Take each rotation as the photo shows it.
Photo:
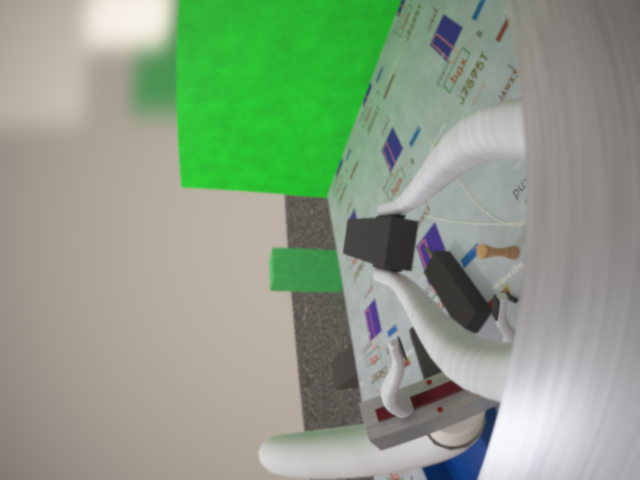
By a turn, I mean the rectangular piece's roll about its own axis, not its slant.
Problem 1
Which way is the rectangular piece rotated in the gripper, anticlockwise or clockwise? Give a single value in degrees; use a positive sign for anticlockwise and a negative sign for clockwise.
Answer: -4
